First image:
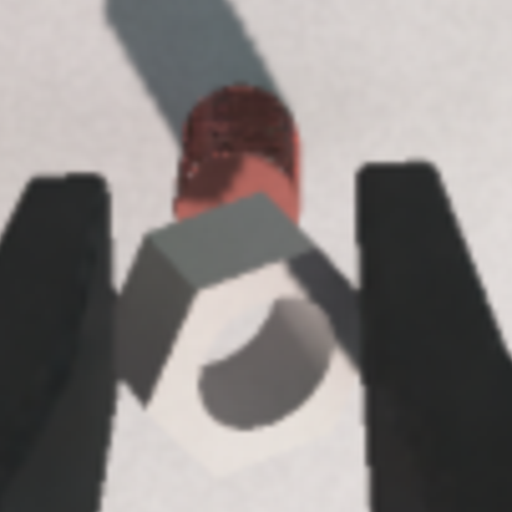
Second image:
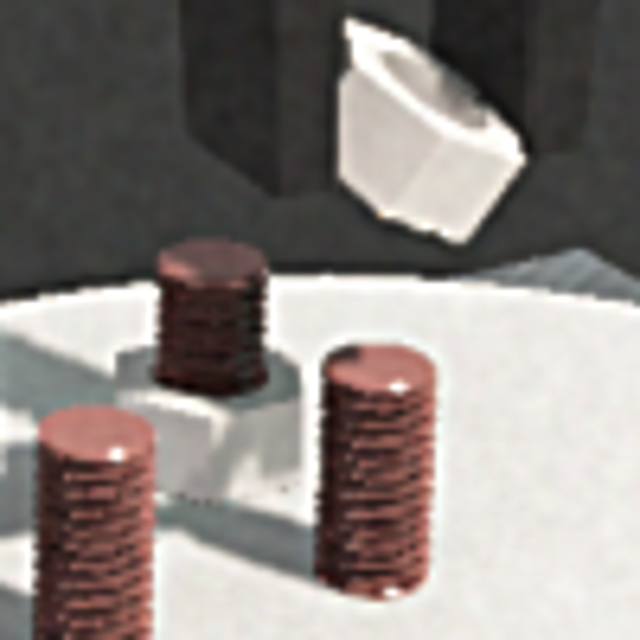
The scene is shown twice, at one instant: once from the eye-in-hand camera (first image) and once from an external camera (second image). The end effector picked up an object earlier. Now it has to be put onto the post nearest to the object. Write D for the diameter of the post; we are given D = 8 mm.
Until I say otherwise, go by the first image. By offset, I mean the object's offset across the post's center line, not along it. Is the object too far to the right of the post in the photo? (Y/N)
N
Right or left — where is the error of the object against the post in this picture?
Left
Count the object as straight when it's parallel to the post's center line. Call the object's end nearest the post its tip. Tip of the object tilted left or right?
Left
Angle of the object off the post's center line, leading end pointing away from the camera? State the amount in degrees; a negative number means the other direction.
-13
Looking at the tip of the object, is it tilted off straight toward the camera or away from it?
Toward
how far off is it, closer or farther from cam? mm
farther, 1 mm
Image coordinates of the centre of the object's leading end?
(210, 301)
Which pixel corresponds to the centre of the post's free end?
(236, 213)
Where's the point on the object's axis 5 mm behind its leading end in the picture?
(251, 347)
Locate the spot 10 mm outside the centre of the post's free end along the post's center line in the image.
(233, 268)
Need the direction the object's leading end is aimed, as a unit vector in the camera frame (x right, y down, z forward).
[-0.49, -0.41, 0.76]
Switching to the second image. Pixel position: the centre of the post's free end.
(379, 363)
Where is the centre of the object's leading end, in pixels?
(374, 172)
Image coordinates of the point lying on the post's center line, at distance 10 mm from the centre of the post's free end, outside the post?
(384, 222)
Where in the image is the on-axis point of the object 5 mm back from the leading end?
(418, 112)
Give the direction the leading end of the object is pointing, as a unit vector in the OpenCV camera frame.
[-0.52, 0.80, 0.30]
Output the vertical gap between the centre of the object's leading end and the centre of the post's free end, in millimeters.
14 mm
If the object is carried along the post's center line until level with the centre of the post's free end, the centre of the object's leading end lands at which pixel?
(367, 369)
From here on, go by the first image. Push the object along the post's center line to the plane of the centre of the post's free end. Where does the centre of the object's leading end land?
(216, 223)
